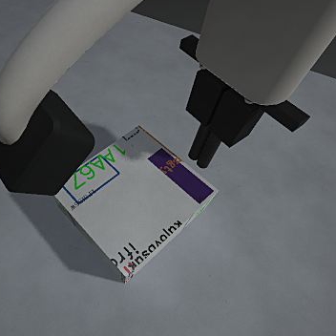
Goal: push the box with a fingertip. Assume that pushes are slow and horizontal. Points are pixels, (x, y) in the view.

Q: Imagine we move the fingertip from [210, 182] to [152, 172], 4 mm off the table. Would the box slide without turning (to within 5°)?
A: No.
